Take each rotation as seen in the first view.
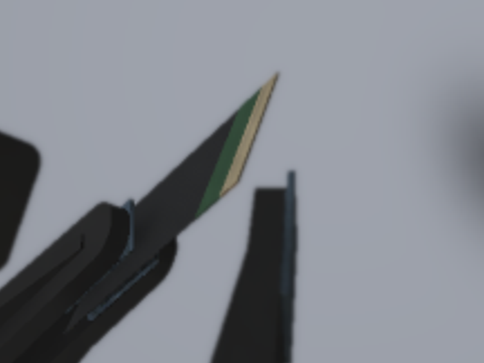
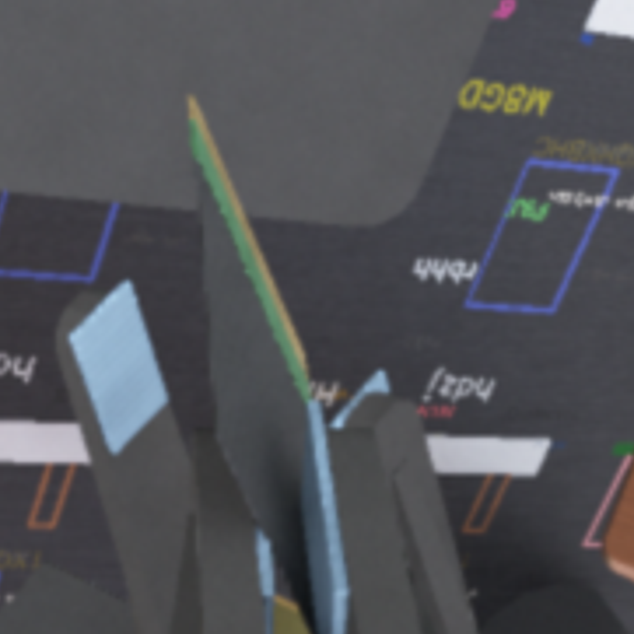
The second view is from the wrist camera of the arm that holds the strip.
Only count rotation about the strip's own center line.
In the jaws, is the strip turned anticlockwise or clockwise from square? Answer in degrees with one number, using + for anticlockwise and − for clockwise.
-21
